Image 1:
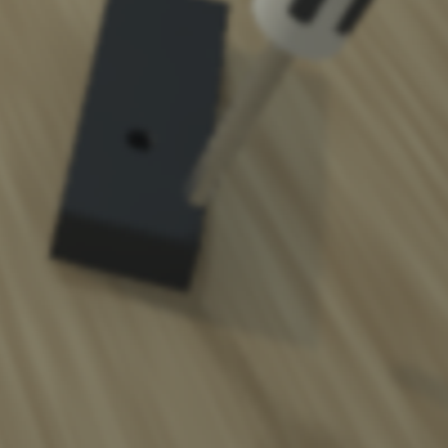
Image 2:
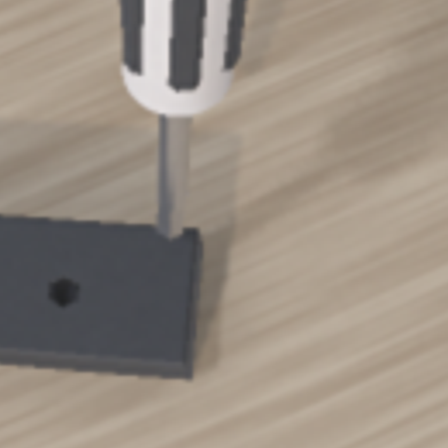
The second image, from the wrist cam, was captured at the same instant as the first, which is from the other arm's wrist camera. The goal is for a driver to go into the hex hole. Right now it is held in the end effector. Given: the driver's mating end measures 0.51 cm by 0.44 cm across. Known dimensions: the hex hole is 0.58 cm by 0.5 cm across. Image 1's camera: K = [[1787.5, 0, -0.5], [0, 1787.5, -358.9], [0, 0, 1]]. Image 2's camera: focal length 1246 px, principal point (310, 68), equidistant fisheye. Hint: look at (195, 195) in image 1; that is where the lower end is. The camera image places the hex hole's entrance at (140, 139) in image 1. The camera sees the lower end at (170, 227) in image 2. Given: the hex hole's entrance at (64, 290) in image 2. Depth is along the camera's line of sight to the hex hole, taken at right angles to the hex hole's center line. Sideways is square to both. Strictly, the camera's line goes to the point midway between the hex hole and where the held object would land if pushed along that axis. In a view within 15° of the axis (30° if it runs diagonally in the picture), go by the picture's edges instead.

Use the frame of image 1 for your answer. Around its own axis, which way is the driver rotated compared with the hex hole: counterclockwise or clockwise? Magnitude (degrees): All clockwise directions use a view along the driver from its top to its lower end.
Hard to tell from this view: somewhere between 1° clockwise and 29° counterclockwise. I'd look again from closer, or from another side.
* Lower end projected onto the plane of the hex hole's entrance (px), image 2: (174, 240)
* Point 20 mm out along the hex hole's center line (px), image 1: (159, 56)
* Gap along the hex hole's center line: 7 mm
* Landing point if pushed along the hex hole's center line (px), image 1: (187, 225)
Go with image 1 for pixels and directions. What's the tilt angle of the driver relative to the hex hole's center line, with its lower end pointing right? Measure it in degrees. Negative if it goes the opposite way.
-11
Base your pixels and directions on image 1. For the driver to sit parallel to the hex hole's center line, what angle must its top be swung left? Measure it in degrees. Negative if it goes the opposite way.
11
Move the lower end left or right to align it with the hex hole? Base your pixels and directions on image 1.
Left
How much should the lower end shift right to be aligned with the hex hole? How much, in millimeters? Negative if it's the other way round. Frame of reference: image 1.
-12
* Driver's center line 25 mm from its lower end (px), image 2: (173, 150)
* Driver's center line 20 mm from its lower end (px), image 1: (237, 124)
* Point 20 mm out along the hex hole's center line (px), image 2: (41, 257)
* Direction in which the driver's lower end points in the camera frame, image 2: [-0.12, 0.59, 0.80]
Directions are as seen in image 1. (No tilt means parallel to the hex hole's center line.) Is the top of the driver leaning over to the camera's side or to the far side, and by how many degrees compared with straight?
To the camera's side, 6 degrees.
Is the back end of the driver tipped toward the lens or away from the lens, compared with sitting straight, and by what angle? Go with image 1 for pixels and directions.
Toward the lens, 6°
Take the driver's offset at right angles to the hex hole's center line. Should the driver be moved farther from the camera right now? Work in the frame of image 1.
Yes
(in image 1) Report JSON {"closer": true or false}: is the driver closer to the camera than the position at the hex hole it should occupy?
{"closer": true}
